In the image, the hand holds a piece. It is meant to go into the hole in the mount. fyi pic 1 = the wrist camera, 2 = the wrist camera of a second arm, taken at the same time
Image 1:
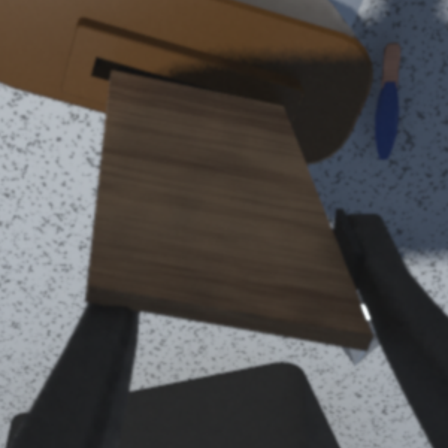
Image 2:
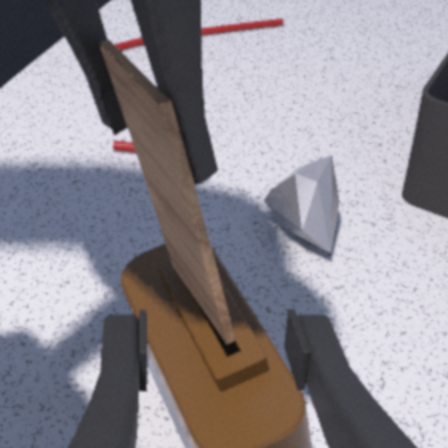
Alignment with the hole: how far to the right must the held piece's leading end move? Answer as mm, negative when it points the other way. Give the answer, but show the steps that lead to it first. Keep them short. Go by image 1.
Tip at [196, 93], hole at [182, 91]
Gap along the axis ≈ 0.3 mm
Pushed straight in, it lands at [196, 93]
Its miss has a component of 13.9 px to the right
Scale that way ≈ 4.45 px/mm
Offset = 13.9 / 4.45 = 3.1 mm
So: -3.1

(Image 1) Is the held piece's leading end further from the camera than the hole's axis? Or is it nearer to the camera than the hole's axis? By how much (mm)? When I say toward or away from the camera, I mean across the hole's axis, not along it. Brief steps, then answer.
Image 1: tip at [196, 93], hole at [182, 91]
Image 2: tip at [202, 301], hole at [208, 308]
Let g be the gap along the axis, d the offset away from image 1's camera, and s the offset to the right in image 1
s ≈ 3.1 mm
In image 1 it looks 0.8 mm out along the axis: 0.35 g + 0.94 d - 0.02 s = 0.8
In image 2 it looks 2.5 mm out along the axis: 0.67 g + 0.41 d + 0.61 s = 2.5
Solving: g = 0.5 mm, d = 0.7 mm
So: further, 0.7 mm

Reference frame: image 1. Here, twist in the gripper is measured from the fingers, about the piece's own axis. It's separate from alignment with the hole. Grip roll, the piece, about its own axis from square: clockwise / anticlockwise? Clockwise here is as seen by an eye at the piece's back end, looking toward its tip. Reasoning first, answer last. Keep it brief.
Across its tip, its midline runs from [110, 75] to [281, 111]
Square in the fingers, that would run from [108, 94] to [284, 93]
So it's rolled about 13° clockwise
So: clockwise

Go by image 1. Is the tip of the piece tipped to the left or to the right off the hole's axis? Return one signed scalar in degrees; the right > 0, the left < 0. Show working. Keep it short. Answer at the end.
Tip at [196, 93]
50 mm back along its center line: [212, 198]
If it were straight, that would be at [210, 197]
The difference has a component of 1.9 px to the right
At about 5.84 px/mm, that's 1.9 / 5.84 = 0.3 mm
Its back end leans asin(0.3 / 50) = 0° that way
So: 0

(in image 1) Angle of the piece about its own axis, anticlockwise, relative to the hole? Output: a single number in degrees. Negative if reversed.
+4
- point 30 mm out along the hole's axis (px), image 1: [187, 146]
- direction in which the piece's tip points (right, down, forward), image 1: [-0.01, -0.48, 0.88]
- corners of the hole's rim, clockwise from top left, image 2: [177, 269], [191, 263], [241, 351], [227, 357]
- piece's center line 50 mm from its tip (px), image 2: [165, 178]
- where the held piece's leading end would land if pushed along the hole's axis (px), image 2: [202, 301]
